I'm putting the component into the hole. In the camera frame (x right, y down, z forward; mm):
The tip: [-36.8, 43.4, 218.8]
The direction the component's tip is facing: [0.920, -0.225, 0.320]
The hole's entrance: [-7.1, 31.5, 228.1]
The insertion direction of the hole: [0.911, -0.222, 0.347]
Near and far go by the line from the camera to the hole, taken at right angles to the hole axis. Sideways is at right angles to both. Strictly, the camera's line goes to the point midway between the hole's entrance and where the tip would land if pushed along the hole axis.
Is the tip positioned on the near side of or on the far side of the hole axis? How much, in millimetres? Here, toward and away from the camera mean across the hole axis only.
far side, 3 mm
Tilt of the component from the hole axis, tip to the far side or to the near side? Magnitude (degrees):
near side, 1.6°
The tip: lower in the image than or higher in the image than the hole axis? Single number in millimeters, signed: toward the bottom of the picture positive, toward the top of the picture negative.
+4
